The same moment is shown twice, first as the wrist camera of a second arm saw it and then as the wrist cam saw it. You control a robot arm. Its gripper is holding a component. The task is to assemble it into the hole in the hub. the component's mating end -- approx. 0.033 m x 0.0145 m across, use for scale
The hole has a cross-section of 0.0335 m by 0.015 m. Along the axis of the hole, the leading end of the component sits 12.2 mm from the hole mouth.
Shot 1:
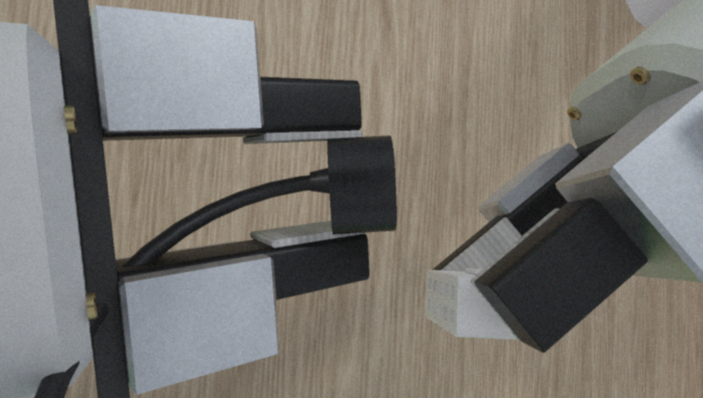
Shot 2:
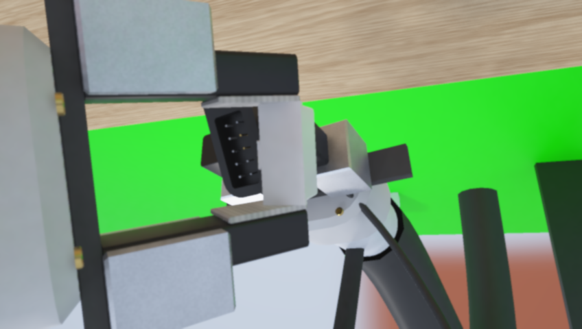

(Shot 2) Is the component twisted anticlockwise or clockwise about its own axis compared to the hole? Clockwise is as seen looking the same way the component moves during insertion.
Clockwise
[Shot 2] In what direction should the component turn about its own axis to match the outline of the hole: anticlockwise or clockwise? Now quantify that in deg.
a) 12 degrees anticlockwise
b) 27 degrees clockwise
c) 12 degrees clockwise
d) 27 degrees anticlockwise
a
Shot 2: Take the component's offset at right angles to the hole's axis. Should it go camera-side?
No.
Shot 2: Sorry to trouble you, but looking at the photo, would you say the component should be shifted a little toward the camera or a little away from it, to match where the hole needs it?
away
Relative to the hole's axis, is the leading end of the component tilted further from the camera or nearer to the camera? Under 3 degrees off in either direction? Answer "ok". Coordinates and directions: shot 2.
Further
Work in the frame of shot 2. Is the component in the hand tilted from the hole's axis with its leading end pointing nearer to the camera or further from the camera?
Further
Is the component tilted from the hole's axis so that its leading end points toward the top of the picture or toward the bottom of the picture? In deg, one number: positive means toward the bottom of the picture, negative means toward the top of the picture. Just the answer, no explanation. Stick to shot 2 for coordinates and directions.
3
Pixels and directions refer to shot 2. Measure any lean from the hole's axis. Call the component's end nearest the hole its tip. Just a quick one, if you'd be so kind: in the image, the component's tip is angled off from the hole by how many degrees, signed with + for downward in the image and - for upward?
+3°
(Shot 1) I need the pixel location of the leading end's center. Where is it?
(439, 298)
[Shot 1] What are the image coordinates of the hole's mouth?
(387, 177)
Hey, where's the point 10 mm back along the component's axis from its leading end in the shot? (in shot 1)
(475, 300)
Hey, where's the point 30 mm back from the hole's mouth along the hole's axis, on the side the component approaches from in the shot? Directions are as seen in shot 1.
(491, 171)
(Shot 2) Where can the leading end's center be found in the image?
(297, 152)
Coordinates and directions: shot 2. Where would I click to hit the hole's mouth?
(236, 150)
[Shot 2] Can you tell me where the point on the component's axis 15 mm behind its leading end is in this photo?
(285, 153)
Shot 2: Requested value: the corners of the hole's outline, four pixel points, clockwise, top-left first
(213, 118), (240, 109), (260, 182), (232, 189)
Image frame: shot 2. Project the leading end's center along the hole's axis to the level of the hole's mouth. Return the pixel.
(308, 149)
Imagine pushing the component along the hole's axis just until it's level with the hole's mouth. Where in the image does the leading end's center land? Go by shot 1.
(395, 301)
